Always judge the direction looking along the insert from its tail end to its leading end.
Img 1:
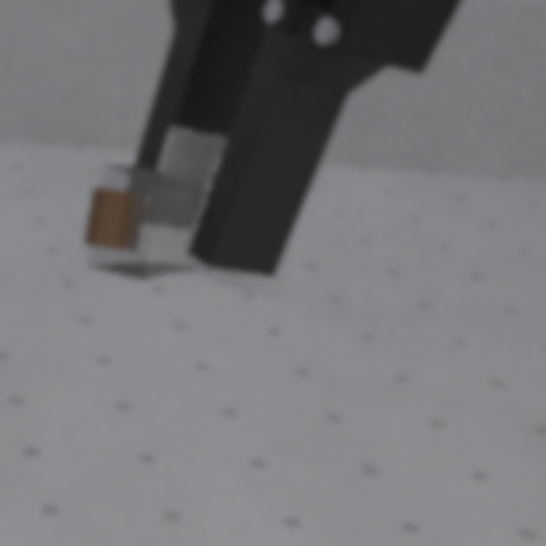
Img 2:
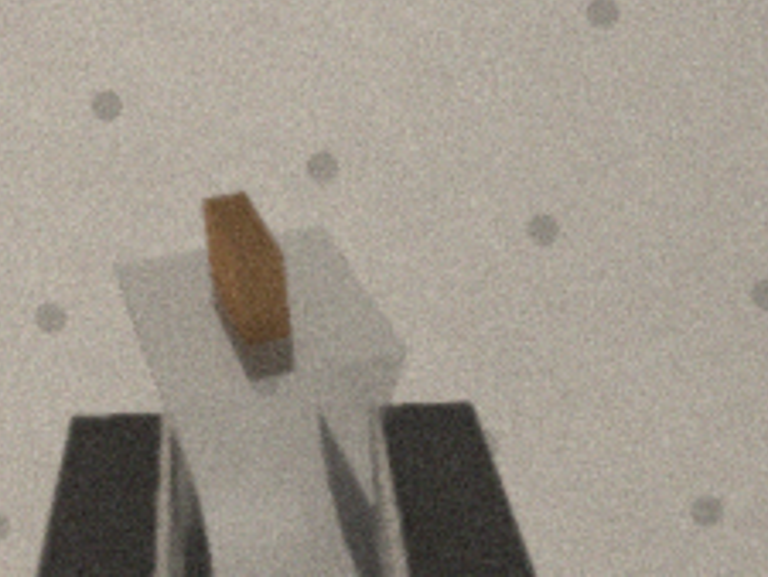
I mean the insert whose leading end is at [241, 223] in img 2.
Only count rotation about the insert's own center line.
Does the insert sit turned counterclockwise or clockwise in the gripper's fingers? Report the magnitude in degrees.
Clockwise, 14°
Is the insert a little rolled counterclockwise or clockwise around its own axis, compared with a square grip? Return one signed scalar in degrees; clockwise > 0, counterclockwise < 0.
14
